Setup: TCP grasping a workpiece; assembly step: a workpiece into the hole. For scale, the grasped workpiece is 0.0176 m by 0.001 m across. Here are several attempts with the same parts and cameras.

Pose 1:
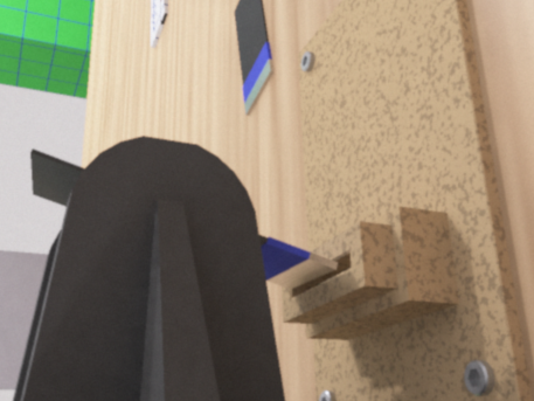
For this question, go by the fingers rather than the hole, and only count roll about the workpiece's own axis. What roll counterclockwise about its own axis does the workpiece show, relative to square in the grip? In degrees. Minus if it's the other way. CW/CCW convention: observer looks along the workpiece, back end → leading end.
-6
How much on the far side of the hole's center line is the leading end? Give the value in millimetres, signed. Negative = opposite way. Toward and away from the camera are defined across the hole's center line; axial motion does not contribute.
0
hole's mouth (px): (317, 276)

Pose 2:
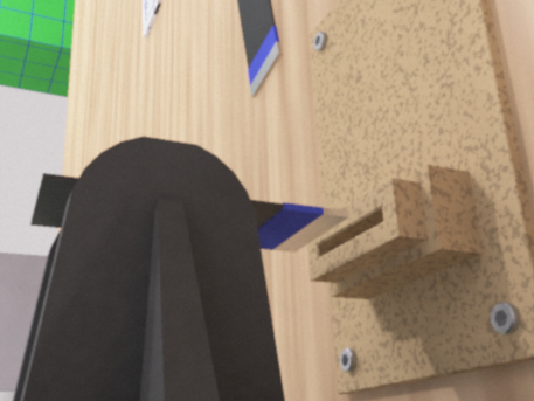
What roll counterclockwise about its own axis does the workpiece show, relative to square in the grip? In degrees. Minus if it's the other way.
0
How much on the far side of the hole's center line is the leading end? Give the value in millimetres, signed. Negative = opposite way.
0
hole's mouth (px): (347, 234)

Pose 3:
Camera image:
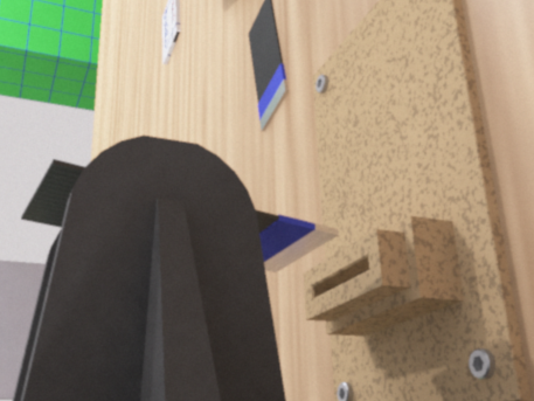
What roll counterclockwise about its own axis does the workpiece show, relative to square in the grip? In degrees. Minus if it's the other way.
5
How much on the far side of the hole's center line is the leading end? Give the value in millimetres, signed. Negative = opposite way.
-3
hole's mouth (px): (338, 278)

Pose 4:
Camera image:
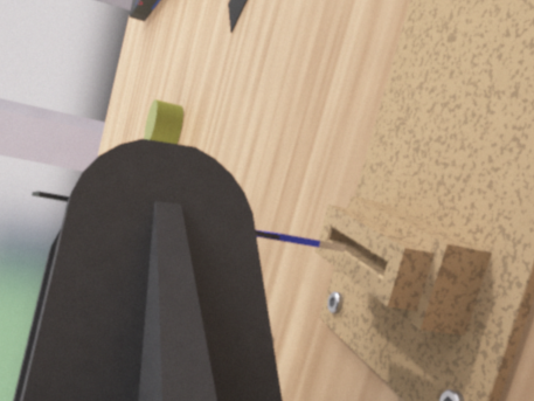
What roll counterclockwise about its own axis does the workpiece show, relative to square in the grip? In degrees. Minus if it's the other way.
-21
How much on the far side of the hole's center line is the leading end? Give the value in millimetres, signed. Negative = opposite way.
0
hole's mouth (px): (354, 250)

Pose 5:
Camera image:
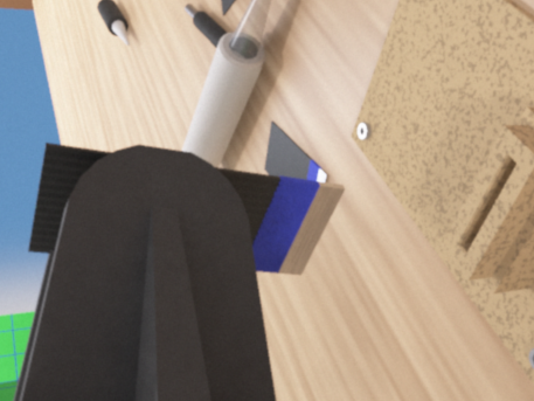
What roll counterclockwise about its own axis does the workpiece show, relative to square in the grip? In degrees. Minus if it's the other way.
30
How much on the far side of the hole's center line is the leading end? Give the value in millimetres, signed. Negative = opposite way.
6
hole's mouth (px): (485, 206)

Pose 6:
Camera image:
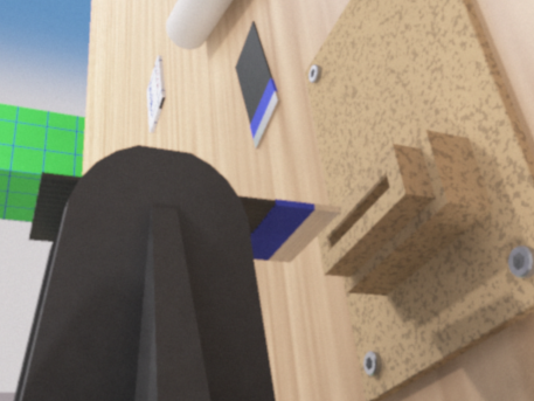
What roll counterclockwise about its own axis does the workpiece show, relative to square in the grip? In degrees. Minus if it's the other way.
9
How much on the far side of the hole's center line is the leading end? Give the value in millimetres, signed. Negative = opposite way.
2
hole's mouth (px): (355, 214)

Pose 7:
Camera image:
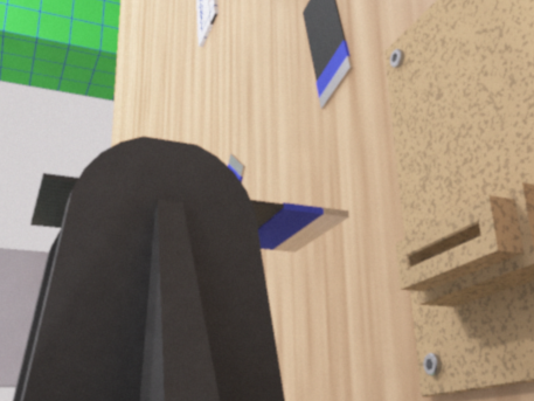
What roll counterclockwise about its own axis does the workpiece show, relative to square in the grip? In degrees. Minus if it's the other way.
0
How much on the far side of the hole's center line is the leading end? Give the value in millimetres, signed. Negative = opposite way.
0
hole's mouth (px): (440, 246)

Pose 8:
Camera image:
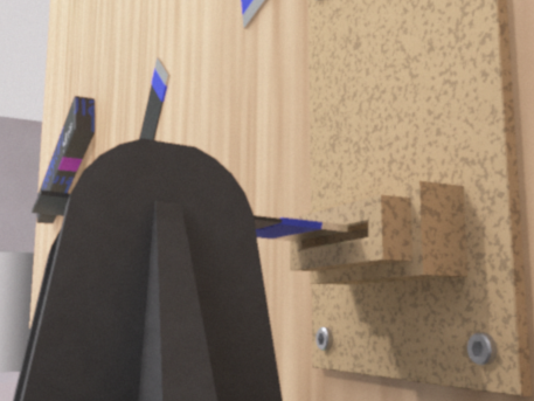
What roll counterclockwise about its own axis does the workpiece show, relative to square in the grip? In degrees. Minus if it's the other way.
-13
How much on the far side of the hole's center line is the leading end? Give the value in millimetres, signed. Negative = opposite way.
2
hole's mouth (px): (330, 236)
